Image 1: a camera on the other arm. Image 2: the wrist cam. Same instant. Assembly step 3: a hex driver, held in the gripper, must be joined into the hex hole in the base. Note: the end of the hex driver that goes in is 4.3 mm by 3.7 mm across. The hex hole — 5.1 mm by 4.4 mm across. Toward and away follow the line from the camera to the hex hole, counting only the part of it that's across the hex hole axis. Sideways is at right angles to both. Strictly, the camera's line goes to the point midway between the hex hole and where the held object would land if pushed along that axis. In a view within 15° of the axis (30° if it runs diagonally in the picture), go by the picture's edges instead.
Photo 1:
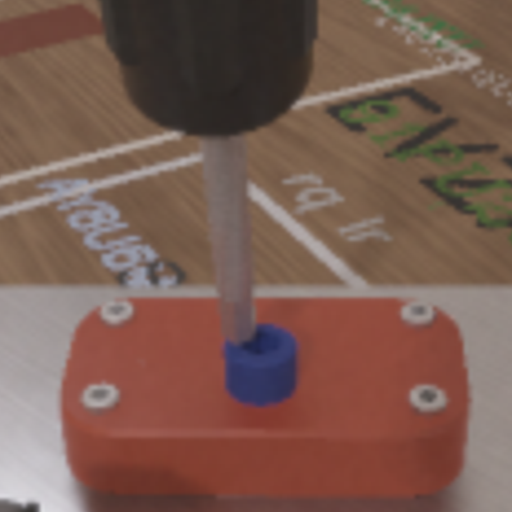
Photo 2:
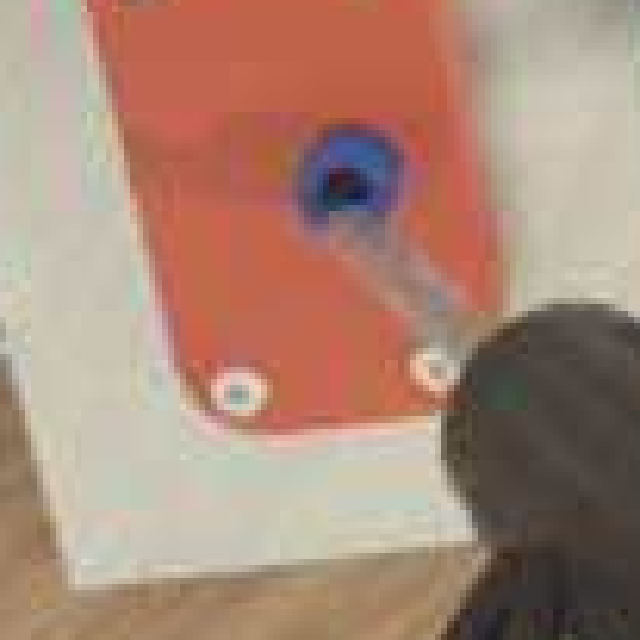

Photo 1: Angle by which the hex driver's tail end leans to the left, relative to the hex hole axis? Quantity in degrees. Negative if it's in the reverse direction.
1
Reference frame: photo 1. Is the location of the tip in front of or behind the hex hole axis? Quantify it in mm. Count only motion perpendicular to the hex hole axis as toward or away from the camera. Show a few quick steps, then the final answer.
Photo 1: tip at (238, 330), hex hole at (260, 342)
Photo 2: tip at (347, 228), hex hole at (343, 193)
Let g be the gap along the axis, d the offset away from photo 1's camera, and s the offset to the right in photo 1
s ≈ -2.5 mm
In photo 1 it looks 1.5 mm out along the axis: 0.81 g + 0.58 d + 0.01 s = 1.5
In photo 2 it looks 1.5 mm across the axis (right is positive): -0.8 d - 0.6 s = 1.5
Solving: g = 1.9 mm, d = 0.0 mm
=> 0.0 mm
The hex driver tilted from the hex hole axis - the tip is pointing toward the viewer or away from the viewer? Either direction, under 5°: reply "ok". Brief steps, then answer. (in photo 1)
If it were straight, the hex driver would be seen about 55° from end-on
It's seen about 29° from end-on
Its tail end leans 55 - 29 = 26° toward the viewer, so its tip points away from the viewer
=> away
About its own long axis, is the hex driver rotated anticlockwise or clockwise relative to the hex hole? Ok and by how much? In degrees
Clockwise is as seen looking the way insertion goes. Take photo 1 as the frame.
Can't tell exactly from this view: probably between 13° clockwise and 15° anticlockwise. A closer look or another angle would help.
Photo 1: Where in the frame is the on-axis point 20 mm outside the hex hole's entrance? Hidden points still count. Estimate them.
(257, 194)
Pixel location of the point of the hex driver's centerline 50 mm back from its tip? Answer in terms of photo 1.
(215, 50)
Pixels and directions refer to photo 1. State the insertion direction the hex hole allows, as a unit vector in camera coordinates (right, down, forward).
[0.03, 0.79, 0.61]
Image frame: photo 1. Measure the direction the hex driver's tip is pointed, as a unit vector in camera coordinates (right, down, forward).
[0.05, 0.44, 0.89]
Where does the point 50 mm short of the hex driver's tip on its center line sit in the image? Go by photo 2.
(572, 431)
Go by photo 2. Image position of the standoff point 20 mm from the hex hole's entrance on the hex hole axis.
(302, 282)
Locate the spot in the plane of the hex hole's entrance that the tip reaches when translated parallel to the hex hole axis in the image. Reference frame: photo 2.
(350, 220)
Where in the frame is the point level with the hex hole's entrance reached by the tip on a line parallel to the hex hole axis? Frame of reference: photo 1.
(239, 343)
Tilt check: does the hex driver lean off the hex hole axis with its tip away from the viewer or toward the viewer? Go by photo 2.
away
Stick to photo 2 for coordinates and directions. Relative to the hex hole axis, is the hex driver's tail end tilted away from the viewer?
no
